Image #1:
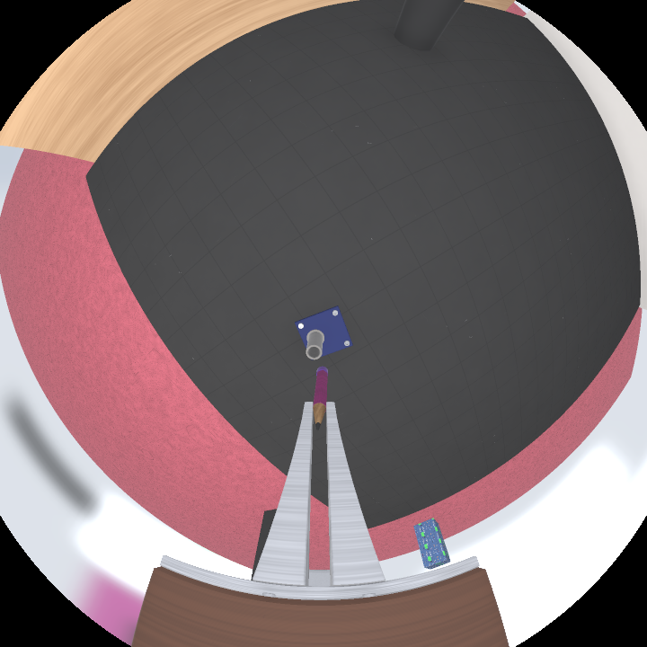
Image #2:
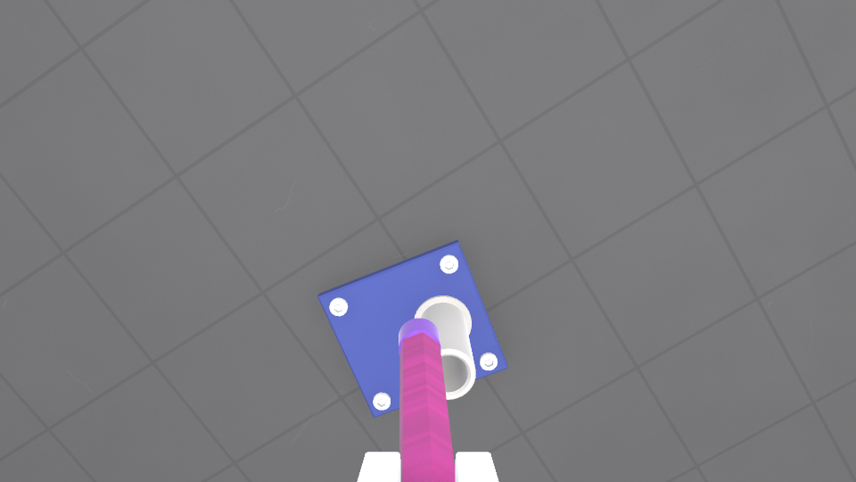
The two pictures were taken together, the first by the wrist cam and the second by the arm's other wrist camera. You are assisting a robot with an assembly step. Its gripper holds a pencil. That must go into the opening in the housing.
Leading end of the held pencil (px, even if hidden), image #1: (322, 371)
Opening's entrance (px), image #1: (314, 352)
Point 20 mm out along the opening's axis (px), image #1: (313, 362)
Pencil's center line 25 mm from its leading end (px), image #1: (321, 383)
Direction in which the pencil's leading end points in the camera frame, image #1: [0.03, -0.22, 0.98]
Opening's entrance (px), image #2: (448, 375)
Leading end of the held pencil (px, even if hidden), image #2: (418, 334)
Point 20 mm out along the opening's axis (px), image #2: (452, 411)
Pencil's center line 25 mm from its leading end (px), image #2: (421, 386)
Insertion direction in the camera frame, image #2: [-0.02, -0.24, 0.97]
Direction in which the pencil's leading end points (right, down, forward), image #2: [-0.04, -0.31, 0.95]
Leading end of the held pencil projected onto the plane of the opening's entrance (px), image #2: (418, 323)
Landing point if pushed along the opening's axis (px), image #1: (322, 367)
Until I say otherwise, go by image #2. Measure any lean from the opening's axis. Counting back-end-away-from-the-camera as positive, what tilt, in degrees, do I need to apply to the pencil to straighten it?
-4 degrees
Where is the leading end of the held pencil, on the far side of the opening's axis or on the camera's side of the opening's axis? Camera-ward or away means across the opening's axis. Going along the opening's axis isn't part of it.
Camera's side
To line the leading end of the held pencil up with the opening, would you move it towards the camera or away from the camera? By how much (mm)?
16 mm away
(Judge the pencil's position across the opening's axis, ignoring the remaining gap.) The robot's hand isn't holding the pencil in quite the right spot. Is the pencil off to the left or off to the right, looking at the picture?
It's off to the left.
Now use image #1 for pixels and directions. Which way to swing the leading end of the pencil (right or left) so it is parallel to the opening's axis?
Left
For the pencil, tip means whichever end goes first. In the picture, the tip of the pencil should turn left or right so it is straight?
left
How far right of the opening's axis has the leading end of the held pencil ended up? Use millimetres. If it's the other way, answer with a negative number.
9
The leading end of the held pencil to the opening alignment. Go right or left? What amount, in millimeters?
9 mm left
